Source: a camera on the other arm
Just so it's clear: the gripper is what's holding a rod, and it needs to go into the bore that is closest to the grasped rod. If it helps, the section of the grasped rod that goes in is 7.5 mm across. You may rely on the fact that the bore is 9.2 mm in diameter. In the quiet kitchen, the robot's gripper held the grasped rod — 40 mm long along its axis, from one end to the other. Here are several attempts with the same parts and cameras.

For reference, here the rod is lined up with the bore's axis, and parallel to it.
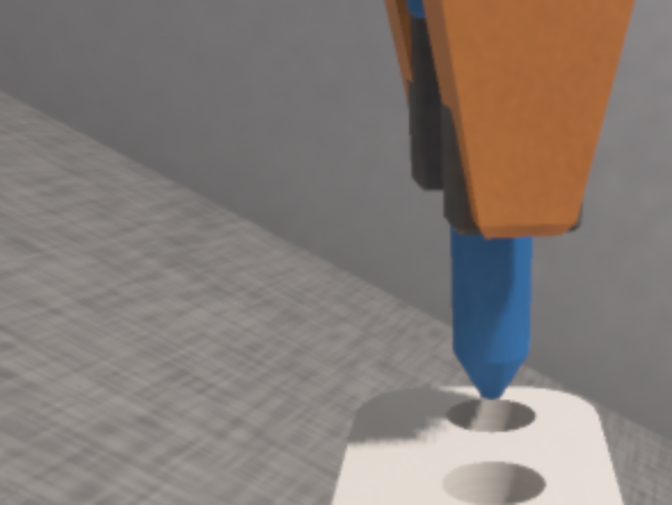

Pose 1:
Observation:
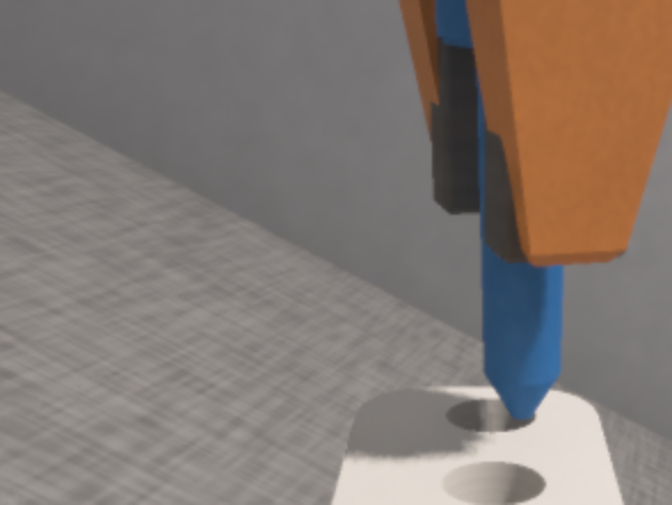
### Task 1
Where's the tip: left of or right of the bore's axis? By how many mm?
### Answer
Right, 3 mm
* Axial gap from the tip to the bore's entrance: 1 mm
